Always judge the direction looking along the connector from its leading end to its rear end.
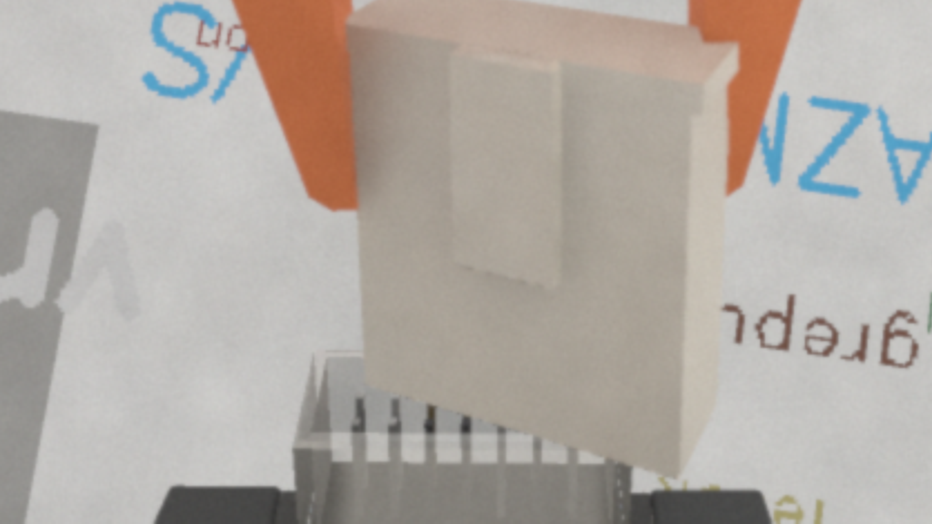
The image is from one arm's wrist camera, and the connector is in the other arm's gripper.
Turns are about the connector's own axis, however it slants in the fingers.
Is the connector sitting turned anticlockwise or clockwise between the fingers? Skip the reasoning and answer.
anticlockwise

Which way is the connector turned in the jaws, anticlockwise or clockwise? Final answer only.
anticlockwise
